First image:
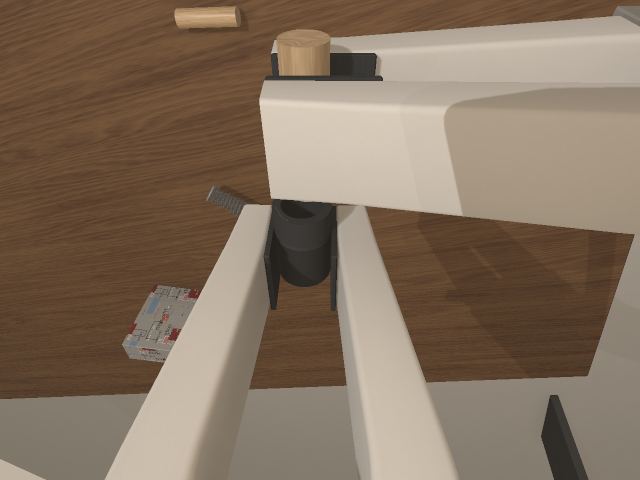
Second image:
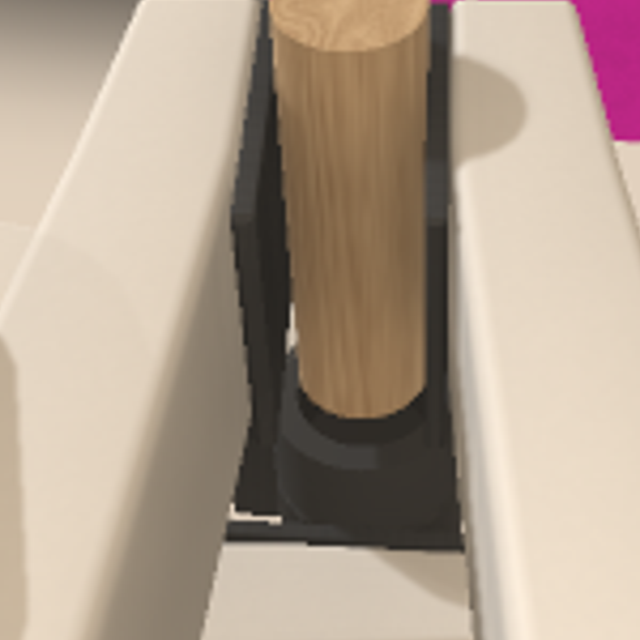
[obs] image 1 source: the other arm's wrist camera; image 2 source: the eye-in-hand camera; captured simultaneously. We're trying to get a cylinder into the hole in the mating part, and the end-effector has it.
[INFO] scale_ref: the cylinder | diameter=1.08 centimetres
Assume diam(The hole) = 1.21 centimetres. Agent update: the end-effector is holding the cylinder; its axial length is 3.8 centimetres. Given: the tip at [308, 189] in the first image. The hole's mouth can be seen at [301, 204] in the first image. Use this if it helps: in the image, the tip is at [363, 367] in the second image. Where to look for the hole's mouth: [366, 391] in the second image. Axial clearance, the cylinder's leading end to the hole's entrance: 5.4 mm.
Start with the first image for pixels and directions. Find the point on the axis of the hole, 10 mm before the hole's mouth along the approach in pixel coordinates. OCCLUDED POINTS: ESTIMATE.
[300, 174]
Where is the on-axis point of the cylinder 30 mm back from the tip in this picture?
[304, 78]
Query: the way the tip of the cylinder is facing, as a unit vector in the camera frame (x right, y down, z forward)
[0.00, 0.70, 0.71]
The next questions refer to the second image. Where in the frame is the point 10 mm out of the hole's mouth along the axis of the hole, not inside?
[363, 313]
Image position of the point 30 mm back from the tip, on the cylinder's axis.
[352, 92]
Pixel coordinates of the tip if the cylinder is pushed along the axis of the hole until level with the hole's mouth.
[365, 408]
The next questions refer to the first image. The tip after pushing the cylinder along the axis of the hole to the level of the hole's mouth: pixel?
[308, 204]
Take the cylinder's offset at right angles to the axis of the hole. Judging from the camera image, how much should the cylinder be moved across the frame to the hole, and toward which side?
1.9 mm toward the left
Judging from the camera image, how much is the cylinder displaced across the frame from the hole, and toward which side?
1.9 mm toward the right
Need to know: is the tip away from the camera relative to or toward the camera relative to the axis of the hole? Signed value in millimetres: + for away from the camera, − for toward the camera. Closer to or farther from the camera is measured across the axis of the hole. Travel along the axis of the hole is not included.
-0.2
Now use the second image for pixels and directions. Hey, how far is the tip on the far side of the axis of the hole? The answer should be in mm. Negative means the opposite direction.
-1.9
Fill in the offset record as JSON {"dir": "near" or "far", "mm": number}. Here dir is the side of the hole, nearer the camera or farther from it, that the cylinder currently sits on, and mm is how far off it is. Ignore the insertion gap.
{"dir": "near", "mm": 1.9}
